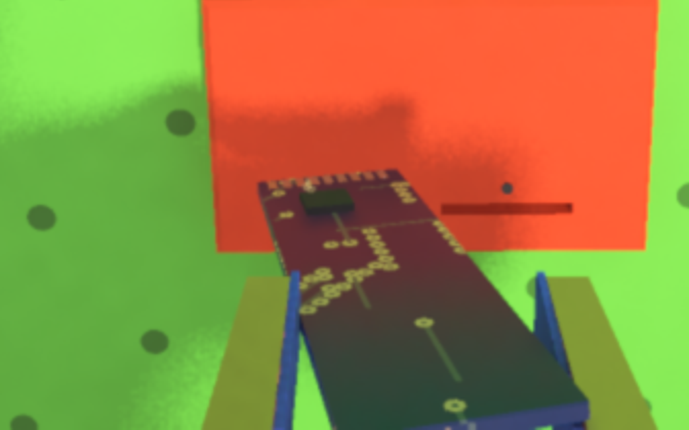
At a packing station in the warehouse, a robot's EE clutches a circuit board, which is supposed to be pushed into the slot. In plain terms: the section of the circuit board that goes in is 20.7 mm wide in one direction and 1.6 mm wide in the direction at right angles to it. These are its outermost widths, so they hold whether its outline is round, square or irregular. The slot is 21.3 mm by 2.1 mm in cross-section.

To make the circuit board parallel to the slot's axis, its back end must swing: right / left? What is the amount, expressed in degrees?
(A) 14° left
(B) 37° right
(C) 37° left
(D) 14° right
A
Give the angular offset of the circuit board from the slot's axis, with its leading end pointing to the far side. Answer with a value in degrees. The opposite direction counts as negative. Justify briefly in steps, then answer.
If it were straight, the circuit board would be seen about 34° from end-on
It's seen about 19° from end-on
Its back end leans 34 - 19 = 15° to the near side, so its leading end points to the far side
So: 15
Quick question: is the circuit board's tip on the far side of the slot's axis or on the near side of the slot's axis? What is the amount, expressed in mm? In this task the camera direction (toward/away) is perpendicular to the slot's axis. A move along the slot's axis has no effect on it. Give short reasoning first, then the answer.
Leading end at (327, 180), slot at (506, 208)
Gap along the axis ≈ 12.5 mm
Pushed straight in, it lands at (332, 134)
Its miss has a component of 83.8 px to the near side
Scale that way ≈ 5.56 px/mm
Offset = 83.8 / 5.56 = 15.1 mm
So: near side, 15.1 mm
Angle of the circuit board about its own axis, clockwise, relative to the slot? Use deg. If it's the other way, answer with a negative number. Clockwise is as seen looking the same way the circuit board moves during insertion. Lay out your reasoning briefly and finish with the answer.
Across its leading end, its midline runs from (257, 187) to (396, 173)
Matched to the slot, that would run from (257, 188) to (396, 172)
So it's rolled about 1° clockwise
So: 1
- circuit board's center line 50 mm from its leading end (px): (414, 333)
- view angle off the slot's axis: 35°
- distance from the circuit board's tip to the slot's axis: 31.1 mm
